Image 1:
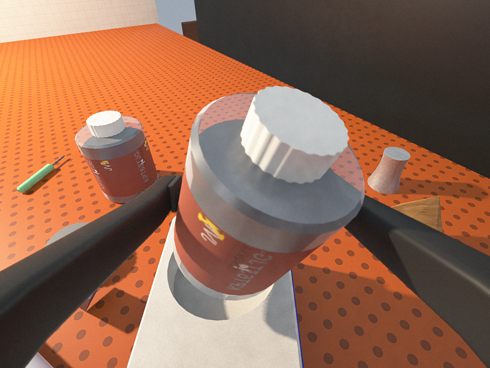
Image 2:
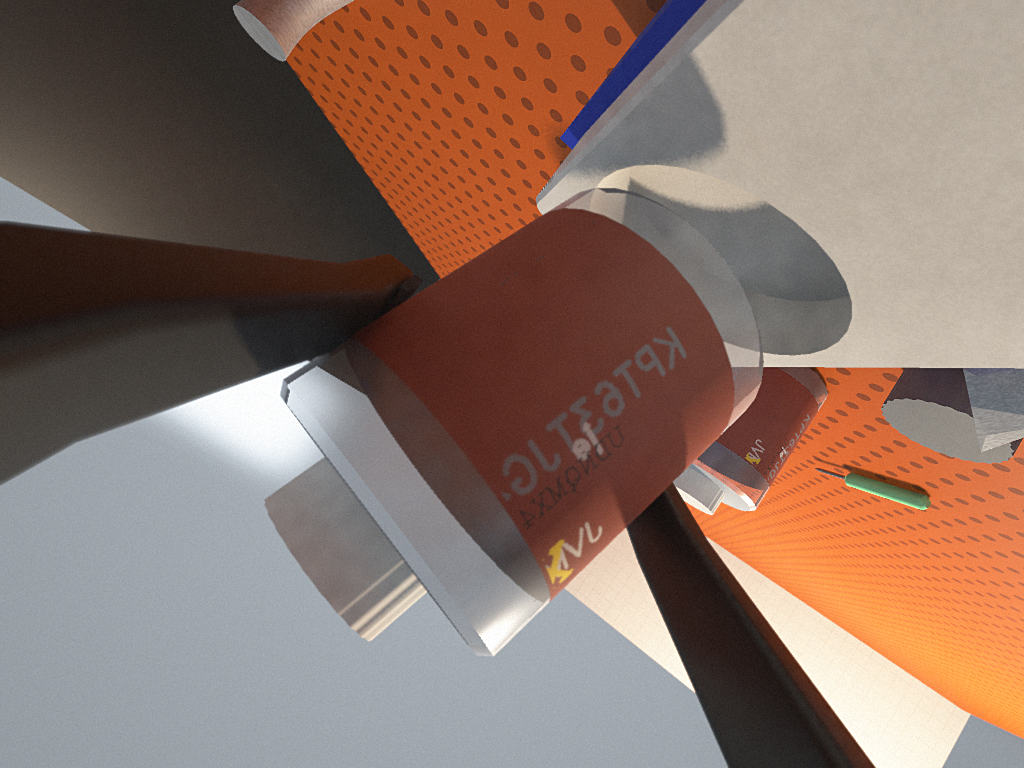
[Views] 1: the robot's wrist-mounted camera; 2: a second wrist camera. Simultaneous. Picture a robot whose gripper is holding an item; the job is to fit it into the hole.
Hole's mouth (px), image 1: (222, 262)
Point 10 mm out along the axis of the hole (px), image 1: (221, 252)
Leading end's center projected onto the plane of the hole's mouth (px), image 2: (680, 260)

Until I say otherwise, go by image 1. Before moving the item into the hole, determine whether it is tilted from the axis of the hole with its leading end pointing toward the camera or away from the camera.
Away

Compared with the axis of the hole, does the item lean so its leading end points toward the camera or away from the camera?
Away
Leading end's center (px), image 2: (644, 312)
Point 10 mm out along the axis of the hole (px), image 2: (680, 306)
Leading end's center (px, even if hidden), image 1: (230, 241)

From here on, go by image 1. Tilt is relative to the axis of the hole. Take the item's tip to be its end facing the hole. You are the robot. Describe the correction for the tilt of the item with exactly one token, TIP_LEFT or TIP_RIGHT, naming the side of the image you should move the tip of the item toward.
TIP_RIGHT
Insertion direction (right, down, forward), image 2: [0.58, -0.80, 0.12]
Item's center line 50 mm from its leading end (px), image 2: (474, 446)
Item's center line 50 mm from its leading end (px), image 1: (261, 187)

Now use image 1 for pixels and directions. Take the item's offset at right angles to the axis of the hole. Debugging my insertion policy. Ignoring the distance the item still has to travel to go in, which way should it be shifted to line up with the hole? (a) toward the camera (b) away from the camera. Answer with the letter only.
a

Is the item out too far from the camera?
Yes
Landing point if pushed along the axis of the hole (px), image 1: (231, 257)
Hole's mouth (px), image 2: (704, 271)

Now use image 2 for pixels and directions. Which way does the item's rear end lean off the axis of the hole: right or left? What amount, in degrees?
Left, 14 degrees

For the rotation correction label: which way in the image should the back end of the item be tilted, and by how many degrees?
Right, 14°

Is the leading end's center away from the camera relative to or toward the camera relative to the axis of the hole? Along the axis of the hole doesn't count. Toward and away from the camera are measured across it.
Away
